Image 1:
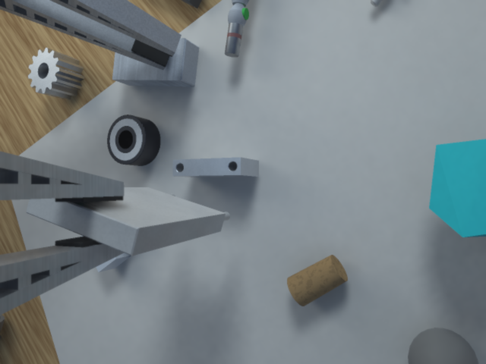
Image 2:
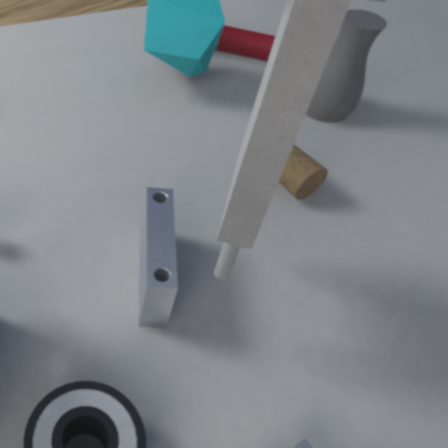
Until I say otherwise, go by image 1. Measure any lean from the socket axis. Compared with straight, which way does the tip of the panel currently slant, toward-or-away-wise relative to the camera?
Away from the camera

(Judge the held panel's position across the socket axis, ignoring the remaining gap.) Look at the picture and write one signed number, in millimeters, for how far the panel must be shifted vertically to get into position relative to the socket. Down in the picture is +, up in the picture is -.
-19 mm

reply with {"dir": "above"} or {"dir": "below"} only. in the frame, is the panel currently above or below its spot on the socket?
{"dir": "below"}

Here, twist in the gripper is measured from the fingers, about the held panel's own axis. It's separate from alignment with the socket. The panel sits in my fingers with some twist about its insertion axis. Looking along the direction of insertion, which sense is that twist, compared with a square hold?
Clockwise

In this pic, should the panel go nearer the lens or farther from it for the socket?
Nearer

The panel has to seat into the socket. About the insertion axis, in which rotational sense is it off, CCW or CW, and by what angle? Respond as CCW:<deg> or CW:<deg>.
CW:16

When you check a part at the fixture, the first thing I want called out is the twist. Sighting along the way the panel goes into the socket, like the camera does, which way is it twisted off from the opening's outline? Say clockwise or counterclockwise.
clockwise
